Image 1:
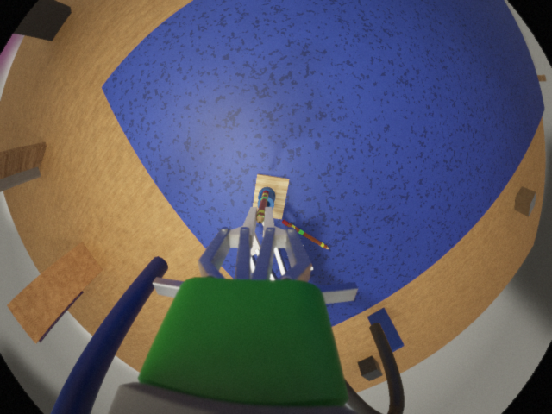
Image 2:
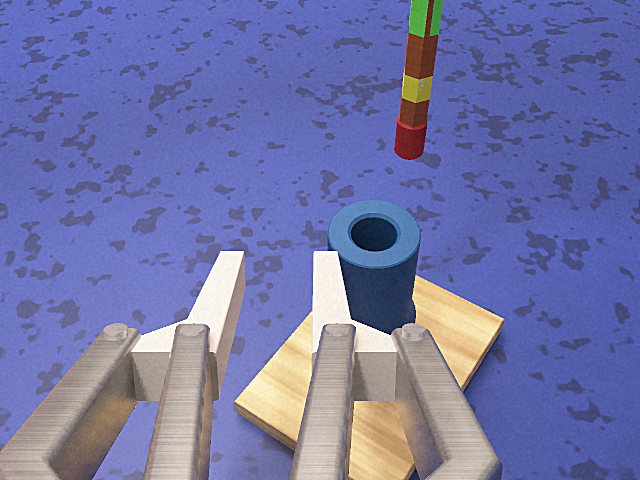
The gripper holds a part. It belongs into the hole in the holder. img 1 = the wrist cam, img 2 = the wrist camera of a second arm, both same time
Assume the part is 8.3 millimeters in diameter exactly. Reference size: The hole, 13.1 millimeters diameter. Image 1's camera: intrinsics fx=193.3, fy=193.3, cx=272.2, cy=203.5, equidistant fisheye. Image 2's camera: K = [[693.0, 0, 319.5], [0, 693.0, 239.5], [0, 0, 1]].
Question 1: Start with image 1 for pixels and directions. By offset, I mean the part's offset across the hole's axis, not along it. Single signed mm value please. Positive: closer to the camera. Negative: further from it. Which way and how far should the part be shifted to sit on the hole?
-22

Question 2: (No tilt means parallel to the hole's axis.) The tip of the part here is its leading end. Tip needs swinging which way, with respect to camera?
Toward the camera.
